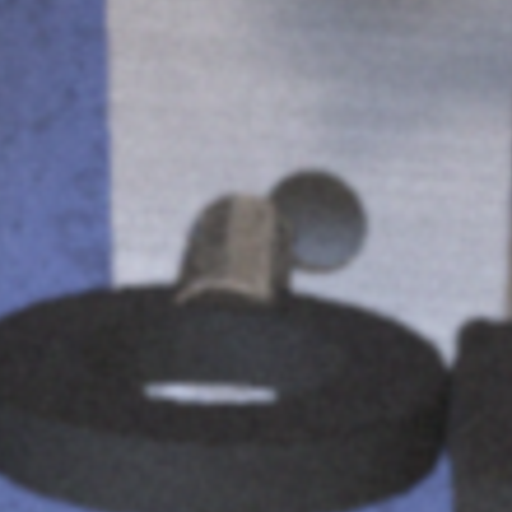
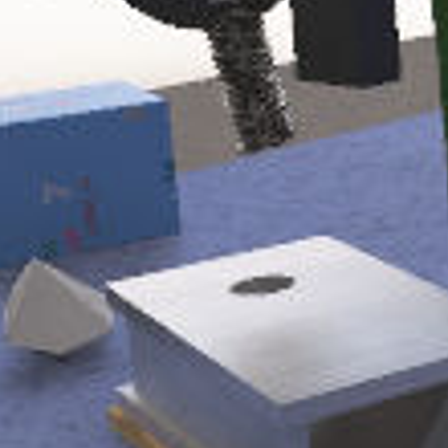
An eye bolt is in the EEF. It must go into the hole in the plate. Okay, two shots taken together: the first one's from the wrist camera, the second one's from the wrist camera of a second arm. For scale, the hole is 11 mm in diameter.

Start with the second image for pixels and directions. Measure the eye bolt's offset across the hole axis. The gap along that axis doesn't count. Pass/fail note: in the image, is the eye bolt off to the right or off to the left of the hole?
Off to the right
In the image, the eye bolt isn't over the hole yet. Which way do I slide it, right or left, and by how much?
Left, 3 mm
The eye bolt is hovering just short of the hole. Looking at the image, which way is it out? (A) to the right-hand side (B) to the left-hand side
A
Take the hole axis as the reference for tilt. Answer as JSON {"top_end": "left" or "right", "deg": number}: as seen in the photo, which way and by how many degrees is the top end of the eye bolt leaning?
{"top_end": "left", "deg": 9.6}
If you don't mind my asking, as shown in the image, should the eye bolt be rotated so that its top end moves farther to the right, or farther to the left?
Its top end should move 9.6° farther to the right.
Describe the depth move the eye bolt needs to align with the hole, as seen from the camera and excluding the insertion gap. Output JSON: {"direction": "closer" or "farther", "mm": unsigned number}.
{"direction": "farther", "mm": 4}
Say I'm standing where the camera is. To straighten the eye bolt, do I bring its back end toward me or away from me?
Away
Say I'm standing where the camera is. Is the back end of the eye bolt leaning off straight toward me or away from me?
Toward
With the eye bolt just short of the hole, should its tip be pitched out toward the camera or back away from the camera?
Out toward the camera
